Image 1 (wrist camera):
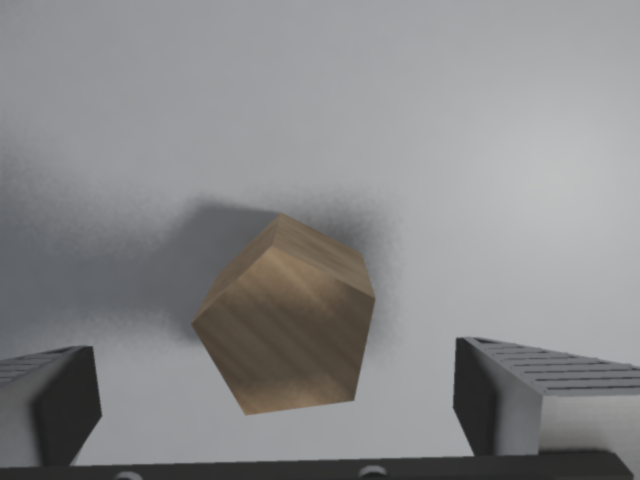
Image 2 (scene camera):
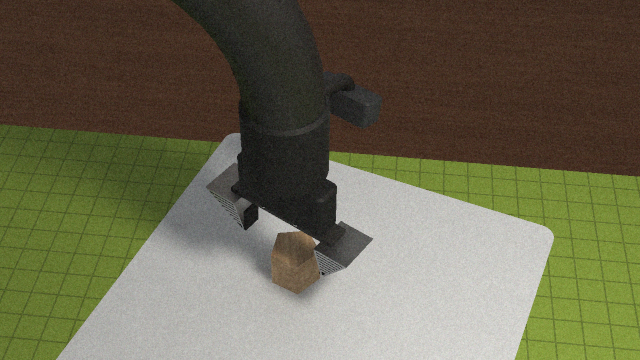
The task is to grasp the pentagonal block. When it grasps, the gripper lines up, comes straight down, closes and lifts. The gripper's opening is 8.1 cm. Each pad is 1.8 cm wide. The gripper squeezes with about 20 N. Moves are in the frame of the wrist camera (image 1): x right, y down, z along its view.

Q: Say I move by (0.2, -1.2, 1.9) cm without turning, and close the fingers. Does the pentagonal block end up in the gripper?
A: Yes

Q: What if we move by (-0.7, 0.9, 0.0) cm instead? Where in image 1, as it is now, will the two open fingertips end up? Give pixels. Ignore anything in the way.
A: (67, 419) and (423, 411)

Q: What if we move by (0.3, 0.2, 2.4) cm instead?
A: (143, 367) and (442, 360)

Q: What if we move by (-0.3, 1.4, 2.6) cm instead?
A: (124, 409) and (418, 402)
